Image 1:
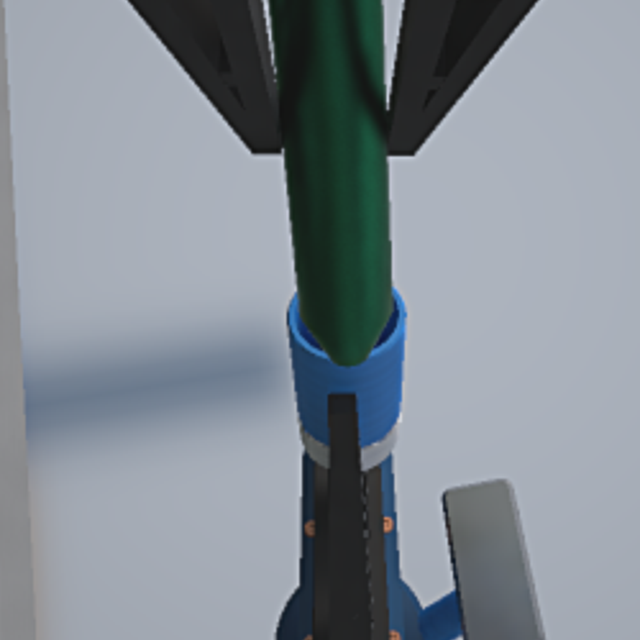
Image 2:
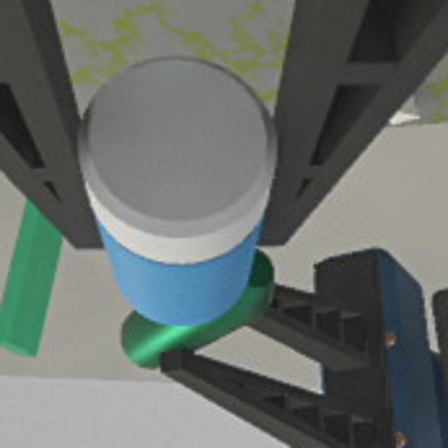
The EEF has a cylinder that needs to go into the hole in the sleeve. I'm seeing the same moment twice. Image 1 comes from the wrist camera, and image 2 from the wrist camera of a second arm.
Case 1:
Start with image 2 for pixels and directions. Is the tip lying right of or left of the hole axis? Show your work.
Tip at (255, 268), hole at (182, 260)
Gap along the axis ≈ 4.0 mm
Pushed straight in, it lands at (257, 260)
Its miss has a component of 75.4 px right
Scale that way ≈ 6.34 px/mm
Offset = 75.4 / 6.34 = 11.9 mm
=> right

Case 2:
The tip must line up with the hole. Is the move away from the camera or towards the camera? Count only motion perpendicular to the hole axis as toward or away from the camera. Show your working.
Image 2: tip at (255, 268), hole at (182, 260)
Image 1: tip at (349, 354), hole at (346, 313)
Let g be the gap along the axis, d the offset away from image 2's camera, and s the offset to the right in image 2
s ≈ 11.9 mm
In image 2 it looks 1.5 mm out along the axis: 0.32 g - 0.94 d + 0.14 s = 1.5
In image 1 it looks -6.9 mm out along the axis: 0.62 g - 0.12 d - 0.78 s = -6.9
Solving: g = 4.1 mm, d = 1.6 mm
=> towards

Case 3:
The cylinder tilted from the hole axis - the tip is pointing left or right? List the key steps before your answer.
Tip at (255, 268)
50 mm back along its center line: (165, 328)
If it were straight, that would be at (237, 336)
The difference has a component of 73.0 px left
At about 4.5 px/mm, that's 73.0 / 4.5 = 16.2 mm
Its rear end leans asin(16.2 / 50) = 19° that way, so its tip points right
=> right
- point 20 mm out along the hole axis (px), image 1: (344, 236)
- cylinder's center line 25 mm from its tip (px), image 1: (340, 219)
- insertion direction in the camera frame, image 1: [-0.04, 0.69, 0.72]
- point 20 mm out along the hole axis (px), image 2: (183, 295)
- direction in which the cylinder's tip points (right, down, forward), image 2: [0.41, -0.20, -0.89]
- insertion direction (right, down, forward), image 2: [0.10, -0.24, -0.97]
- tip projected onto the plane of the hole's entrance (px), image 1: (349, 368)
